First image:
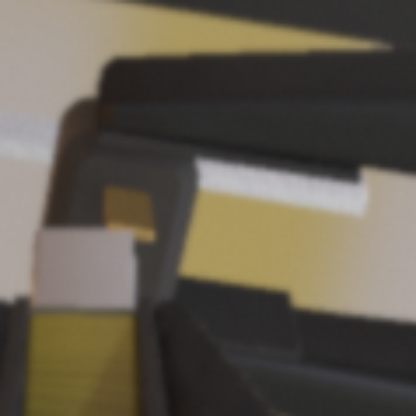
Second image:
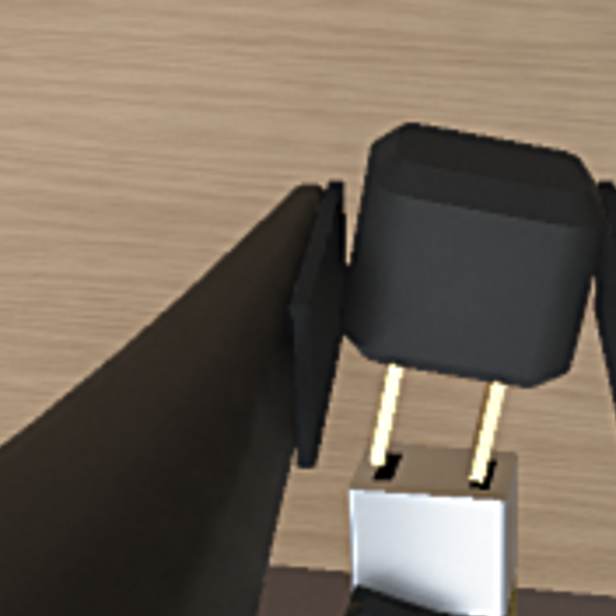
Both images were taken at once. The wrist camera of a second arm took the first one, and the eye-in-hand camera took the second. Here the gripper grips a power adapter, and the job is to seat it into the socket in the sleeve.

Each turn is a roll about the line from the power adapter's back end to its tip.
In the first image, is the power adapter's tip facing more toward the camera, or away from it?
Toward
